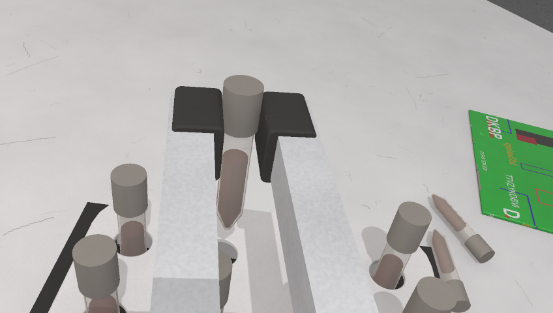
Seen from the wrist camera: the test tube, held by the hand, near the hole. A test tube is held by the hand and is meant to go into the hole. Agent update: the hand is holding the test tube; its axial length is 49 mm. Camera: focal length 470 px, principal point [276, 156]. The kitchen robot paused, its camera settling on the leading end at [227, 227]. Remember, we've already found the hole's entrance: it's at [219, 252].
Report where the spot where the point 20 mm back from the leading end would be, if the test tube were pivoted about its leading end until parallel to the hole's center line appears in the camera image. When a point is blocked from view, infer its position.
[232, 177]
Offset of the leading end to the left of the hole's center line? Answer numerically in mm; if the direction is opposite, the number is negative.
-1
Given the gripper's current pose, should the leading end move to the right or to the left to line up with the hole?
left
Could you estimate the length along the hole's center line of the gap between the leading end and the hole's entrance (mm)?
12 mm
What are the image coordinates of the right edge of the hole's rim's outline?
[237, 254]
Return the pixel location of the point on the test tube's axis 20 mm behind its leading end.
[233, 177]
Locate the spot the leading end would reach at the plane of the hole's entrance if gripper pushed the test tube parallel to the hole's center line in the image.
[224, 252]
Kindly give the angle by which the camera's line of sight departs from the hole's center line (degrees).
40°
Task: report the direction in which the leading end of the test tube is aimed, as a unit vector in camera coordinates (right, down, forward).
[-0.14, 0.78, 0.61]
